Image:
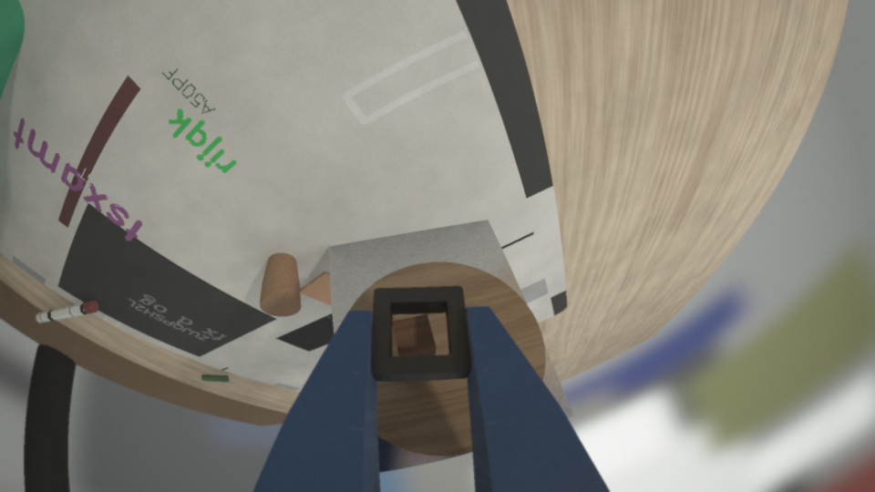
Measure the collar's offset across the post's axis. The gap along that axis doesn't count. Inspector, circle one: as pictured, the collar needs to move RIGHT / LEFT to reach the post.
Left
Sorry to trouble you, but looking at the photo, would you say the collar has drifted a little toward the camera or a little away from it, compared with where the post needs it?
toward
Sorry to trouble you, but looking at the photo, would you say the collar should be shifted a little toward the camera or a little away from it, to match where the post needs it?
away
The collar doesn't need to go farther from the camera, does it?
Yes, it does.
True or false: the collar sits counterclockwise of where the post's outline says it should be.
False.
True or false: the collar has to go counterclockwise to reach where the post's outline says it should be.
True.
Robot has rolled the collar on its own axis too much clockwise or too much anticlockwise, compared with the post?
clockwise
